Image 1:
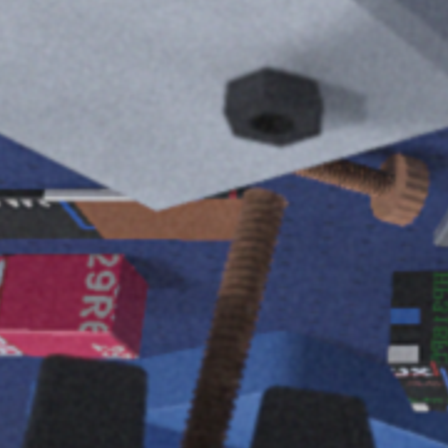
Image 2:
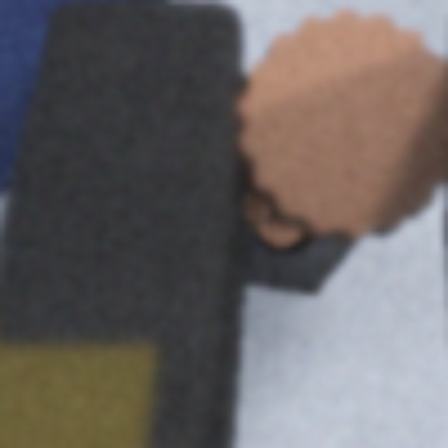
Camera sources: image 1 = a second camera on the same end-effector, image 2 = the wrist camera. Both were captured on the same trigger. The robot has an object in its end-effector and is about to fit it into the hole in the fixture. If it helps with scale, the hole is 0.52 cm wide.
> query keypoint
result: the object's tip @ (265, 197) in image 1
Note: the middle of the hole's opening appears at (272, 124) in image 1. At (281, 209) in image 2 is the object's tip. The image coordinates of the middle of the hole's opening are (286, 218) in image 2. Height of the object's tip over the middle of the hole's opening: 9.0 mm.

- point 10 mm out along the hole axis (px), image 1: (264, 205)
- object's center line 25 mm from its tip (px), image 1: (210, 416)
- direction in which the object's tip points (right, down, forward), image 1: [0.25, -0.92, 0.30]
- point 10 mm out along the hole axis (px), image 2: (280, 207)
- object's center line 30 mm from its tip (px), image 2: (335, 142)
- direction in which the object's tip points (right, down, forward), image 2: [-0.13, 0.31, 0.94]
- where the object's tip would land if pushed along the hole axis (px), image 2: (286, 218)
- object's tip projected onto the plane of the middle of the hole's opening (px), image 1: (272, 124)

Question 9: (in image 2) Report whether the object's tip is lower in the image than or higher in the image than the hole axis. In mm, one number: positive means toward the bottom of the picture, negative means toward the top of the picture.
0.0

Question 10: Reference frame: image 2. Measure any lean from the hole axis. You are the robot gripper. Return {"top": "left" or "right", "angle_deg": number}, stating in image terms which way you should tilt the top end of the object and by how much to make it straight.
{"top": "left", "angle_deg": 8}

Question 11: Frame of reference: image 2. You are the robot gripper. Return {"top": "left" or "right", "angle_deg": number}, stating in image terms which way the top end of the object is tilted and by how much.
{"top": "right", "angle_deg": 8}

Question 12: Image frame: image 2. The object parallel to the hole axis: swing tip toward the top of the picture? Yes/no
yes

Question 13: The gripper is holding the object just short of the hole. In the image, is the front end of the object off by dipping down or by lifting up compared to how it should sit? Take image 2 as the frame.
down
